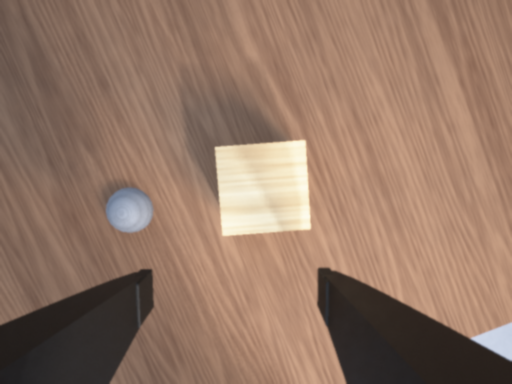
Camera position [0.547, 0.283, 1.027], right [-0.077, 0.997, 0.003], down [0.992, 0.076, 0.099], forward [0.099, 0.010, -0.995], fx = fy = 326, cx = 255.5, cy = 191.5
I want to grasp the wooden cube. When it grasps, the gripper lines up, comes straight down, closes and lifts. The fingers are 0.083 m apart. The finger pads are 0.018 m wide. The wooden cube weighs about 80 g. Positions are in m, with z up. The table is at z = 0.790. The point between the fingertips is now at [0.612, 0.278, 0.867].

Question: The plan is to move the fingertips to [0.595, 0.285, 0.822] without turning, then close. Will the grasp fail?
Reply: No

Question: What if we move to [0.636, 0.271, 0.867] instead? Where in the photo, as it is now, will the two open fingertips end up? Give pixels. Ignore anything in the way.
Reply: [138, 331] and [299, 330]

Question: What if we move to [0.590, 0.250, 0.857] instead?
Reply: [109, 237] and [265, 236]
